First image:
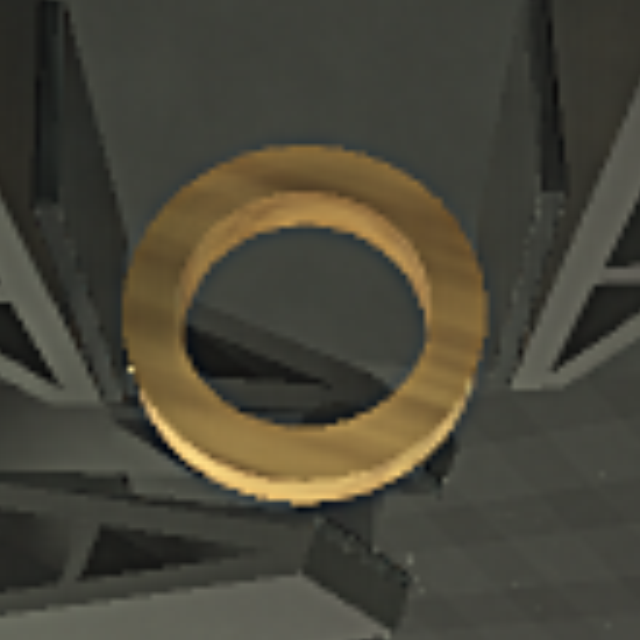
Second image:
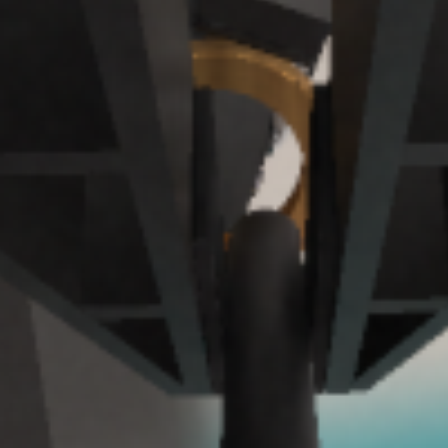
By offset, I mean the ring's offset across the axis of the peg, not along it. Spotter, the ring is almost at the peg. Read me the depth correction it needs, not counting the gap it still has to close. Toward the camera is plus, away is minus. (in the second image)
-4 mm
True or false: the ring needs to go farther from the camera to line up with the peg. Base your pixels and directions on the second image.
True
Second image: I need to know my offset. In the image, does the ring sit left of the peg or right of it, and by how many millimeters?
Left of it, 5 mm
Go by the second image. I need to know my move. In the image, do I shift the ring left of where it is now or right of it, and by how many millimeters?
Right of it, 5 mm
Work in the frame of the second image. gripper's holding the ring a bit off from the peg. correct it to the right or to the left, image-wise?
to the right
